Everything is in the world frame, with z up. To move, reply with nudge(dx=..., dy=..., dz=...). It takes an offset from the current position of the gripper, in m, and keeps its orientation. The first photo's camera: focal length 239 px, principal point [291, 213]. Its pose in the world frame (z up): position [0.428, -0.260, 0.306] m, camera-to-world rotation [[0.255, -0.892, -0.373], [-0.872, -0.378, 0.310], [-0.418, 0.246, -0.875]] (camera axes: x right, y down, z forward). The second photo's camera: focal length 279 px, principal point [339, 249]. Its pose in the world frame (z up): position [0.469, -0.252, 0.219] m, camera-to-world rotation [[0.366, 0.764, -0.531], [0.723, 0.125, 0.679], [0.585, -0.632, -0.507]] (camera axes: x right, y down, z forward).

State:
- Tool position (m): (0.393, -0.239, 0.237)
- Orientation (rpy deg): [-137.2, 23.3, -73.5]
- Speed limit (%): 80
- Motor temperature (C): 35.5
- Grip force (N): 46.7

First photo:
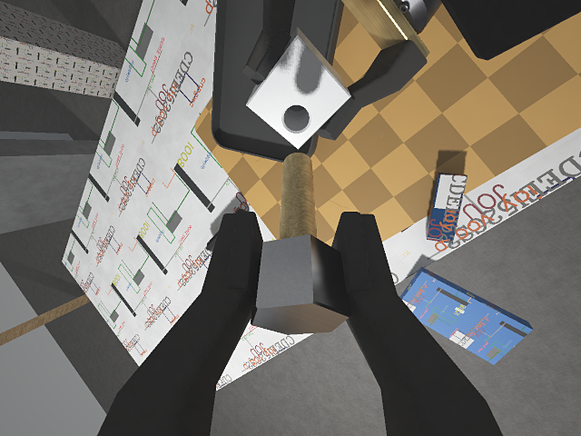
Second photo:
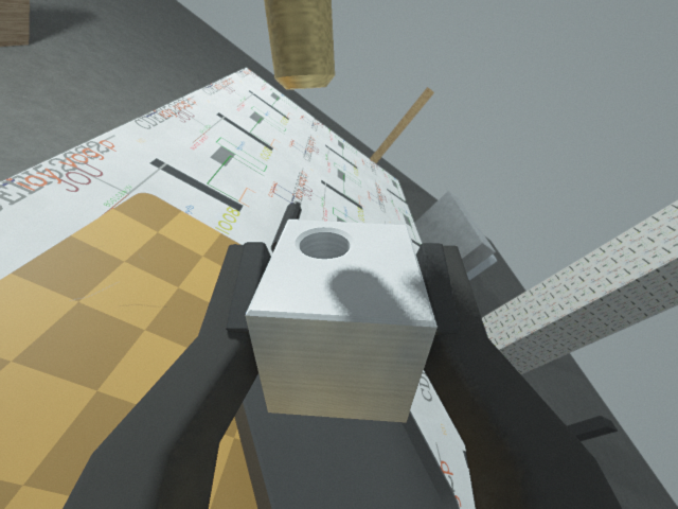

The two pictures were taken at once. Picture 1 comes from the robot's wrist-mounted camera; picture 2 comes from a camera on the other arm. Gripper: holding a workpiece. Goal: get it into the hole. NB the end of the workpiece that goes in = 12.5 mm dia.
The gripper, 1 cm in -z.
nudge(dx=0.000, dy=0.000, dz=-0.010)
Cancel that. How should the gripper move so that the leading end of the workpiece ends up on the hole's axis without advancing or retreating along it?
nudge(dx=0.004, dy=0.001, dz=0.002)
